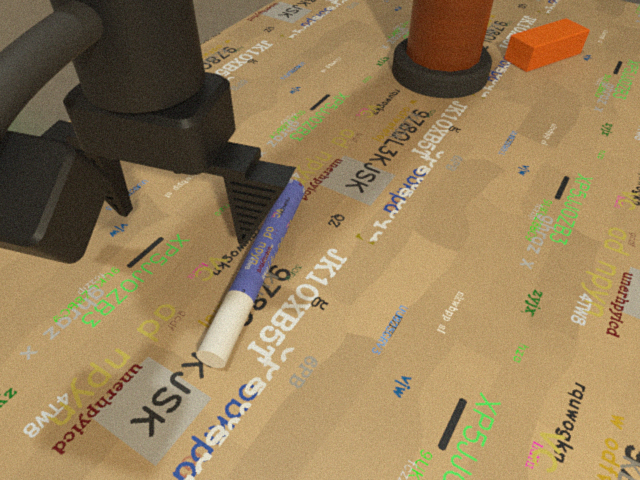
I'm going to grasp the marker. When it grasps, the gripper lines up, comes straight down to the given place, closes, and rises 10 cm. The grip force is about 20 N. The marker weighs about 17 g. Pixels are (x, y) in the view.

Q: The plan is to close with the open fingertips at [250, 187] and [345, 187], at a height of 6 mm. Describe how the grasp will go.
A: A finger catches its edge, and pushes it aside.
